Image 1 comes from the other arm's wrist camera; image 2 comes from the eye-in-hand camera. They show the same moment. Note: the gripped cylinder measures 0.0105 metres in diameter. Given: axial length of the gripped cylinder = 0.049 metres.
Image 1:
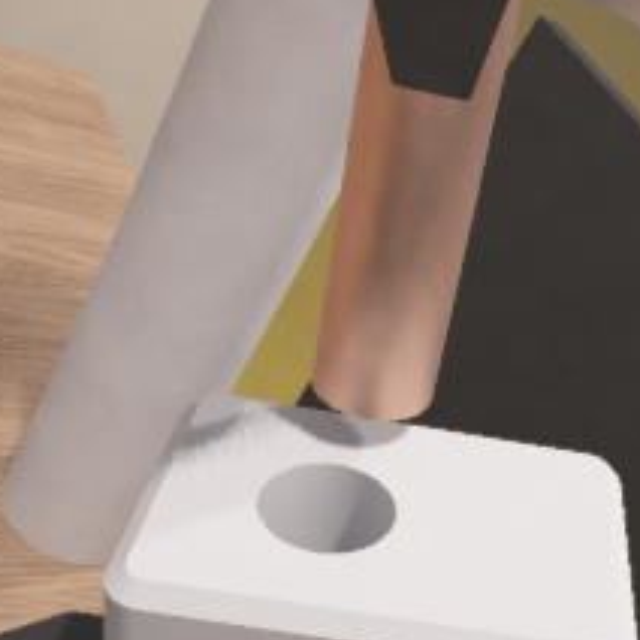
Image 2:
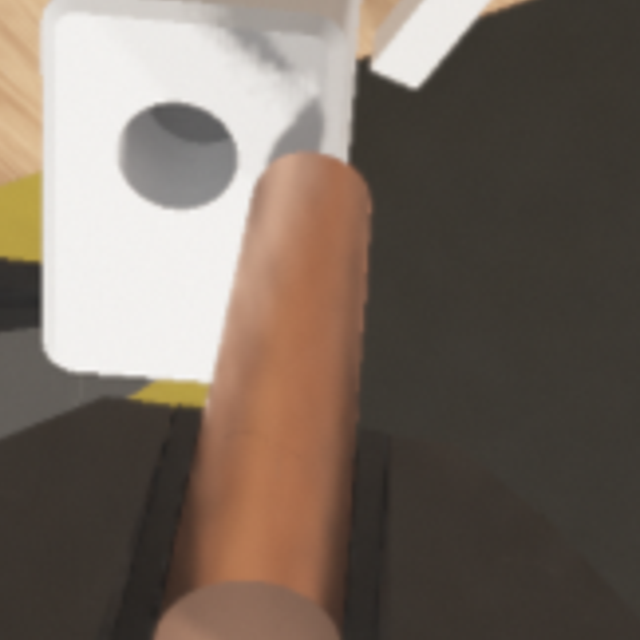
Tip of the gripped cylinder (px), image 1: [372, 385]
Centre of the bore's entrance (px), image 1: [327, 506]
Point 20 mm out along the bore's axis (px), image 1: [356, 284]
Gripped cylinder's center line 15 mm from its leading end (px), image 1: [401, 229]
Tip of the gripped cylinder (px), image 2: [310, 204]
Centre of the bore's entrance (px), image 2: [177, 156]
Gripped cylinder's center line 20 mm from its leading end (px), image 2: [291, 342]
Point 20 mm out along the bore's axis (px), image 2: [133, 276]
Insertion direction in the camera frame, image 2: [-0.02, -0.39, 0.92]
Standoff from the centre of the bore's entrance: 3.8 mm
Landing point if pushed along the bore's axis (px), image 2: [313, 184]
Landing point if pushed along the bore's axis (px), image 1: [367, 421]

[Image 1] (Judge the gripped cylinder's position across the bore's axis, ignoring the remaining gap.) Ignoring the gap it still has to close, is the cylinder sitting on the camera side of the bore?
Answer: No

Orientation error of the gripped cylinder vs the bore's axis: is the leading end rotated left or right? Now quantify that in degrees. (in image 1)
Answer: 1.9° left

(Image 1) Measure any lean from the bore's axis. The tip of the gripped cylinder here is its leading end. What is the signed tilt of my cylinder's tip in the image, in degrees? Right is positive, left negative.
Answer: -1.9°

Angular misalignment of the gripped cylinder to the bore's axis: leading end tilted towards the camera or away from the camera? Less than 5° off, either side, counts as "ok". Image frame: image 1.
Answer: ok

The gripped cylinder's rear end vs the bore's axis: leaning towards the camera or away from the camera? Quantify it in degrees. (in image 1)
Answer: 0.6° away

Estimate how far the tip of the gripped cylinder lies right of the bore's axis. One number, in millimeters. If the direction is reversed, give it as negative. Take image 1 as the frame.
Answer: 2.3

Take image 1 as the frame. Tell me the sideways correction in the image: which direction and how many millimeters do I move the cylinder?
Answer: Left, 2.3 mm
